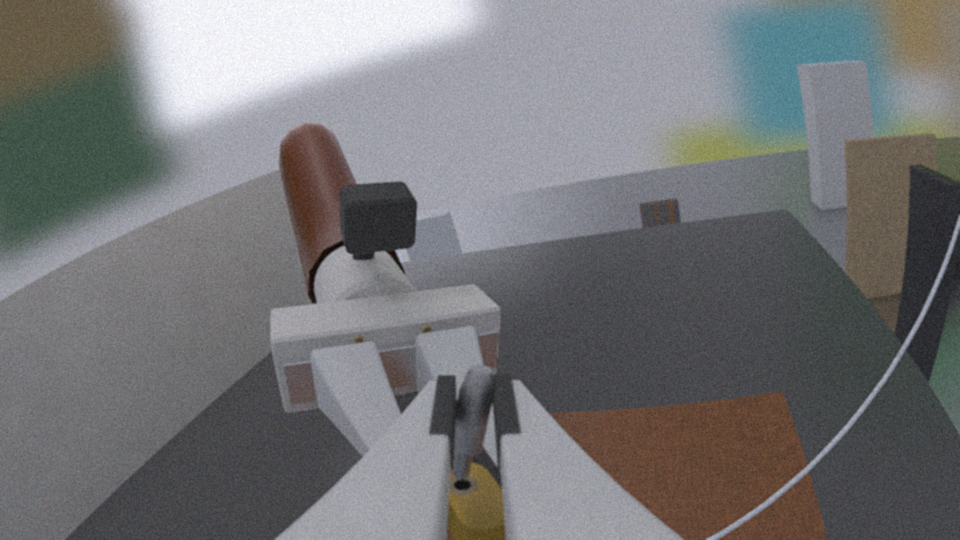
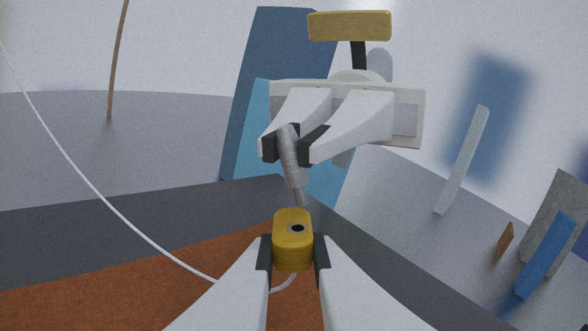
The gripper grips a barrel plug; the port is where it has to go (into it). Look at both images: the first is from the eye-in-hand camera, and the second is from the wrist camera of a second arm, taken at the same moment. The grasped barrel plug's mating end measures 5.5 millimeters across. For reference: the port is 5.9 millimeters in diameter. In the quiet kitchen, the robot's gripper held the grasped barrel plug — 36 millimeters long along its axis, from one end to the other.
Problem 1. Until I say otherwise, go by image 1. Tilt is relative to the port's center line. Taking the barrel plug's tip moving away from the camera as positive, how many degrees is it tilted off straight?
-3.8°
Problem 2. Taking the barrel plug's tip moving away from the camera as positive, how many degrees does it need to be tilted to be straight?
3.8°
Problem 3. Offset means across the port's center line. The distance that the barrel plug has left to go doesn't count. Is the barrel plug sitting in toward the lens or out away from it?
in
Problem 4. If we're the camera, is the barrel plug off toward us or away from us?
toward us
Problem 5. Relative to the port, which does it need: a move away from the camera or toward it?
away
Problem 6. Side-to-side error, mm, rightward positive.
-0.6 mm
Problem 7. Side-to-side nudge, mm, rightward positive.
0.6 mm
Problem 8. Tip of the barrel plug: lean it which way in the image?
Right
